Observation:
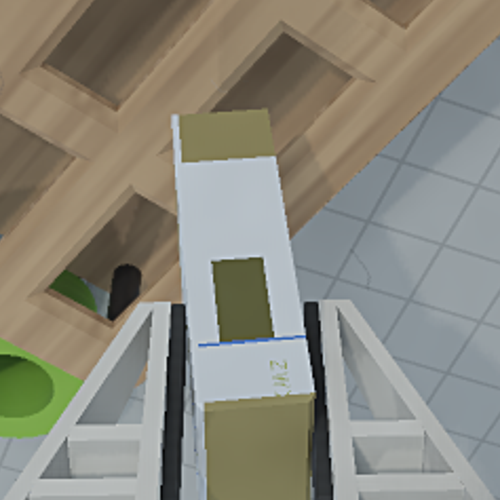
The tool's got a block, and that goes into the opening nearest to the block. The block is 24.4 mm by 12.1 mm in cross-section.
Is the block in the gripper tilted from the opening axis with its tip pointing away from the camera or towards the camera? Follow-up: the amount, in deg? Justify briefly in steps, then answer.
Tip at (220, 178)
30 mm back along its center line: (242, 361)
If it were straight, that would be at (210, 346)
The difference has a component of 16.4 px away from the camera
At about 6.26 px/mm, that's 16.4 / 6.26 = 2.6 mm
Its tail end leans asin(2.6 / 30) = 5° that way, so its tip points towards the camera
Answer: towards, 5°

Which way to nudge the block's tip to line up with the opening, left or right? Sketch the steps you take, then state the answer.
Tip at (220, 178), opening at (264, 120)
Gap along the axis ≈ 11.9 mm
Pushed straight in, it lands at (224, 123)
Its miss has a component of 40.2 px left
Scale that way ≈ 7.17 px/mm
Offset = 40.2 / 7.17 = 5.6 mm
Answer: right

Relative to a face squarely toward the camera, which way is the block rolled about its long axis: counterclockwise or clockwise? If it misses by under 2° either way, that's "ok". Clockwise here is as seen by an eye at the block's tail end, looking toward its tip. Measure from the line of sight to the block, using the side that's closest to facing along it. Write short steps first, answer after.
Across its tip, its midline runs from (179, 181) to (261, 175)
Square to the camera, that would run from (180, 183) to (261, 172)
So it's rolled about 4° clockwise
Answer: clockwise

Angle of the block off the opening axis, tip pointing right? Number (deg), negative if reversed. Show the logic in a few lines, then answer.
Tip at (220, 178)
30 mm back along its center line: (242, 361)
If it were straight, that would be at (210, 346)
The difference has a component of 32.7 px right
At about 8.76 px/mm, that's 32.7 / 8.76 = 3.7 mm
Its tail end leans asin(3.7 / 30) = 7° that way, so its tip points left
Answer: -7

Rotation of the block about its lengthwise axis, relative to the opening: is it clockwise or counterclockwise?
counterclockwise

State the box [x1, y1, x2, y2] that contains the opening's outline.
[175, 37, 357, 197]

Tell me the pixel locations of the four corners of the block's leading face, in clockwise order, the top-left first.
(176, 115), (261, 109), (261, 235), (182, 241)

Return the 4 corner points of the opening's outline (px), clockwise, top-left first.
(283, 37), (357, 85), (247, 197), (175, 154)

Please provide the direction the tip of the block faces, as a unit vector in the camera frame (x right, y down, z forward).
[-0.10, -0.60, 0.80]
